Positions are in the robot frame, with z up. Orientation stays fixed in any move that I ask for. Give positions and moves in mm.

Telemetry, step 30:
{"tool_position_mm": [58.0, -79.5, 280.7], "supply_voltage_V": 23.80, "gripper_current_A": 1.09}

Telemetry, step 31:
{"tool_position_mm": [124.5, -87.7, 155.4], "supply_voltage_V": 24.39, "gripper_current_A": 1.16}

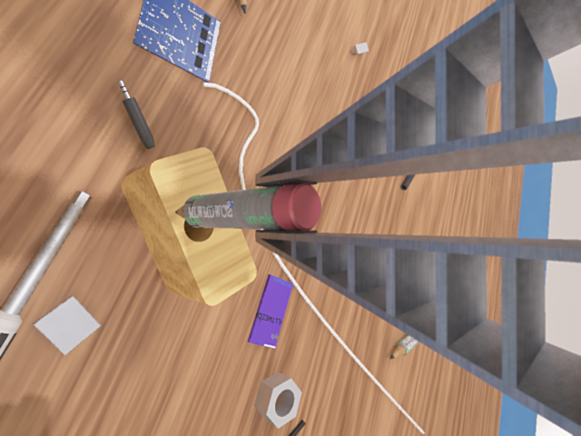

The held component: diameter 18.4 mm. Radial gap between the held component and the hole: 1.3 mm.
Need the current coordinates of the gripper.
[124.5, -87.7, 155.4]
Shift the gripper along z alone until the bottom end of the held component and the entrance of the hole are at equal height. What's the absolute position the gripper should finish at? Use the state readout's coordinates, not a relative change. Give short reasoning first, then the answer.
Now at [124.5, -87.7, 155.4]
Move by [0.0, 0.0, -1.3]
x: 124.5 + 0.0 = 124.5
y: -87.7 + 0.0 = -87.7
z: 155.4 - 1.3 = 154.1
Answer: [124.5, -87.7, 154.1]
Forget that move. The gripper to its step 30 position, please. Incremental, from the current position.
[-66.5, 8.2, 125.3]
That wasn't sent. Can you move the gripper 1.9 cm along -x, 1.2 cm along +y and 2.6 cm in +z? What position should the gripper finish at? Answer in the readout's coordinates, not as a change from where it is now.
[105.5, -75.7, 181.4]
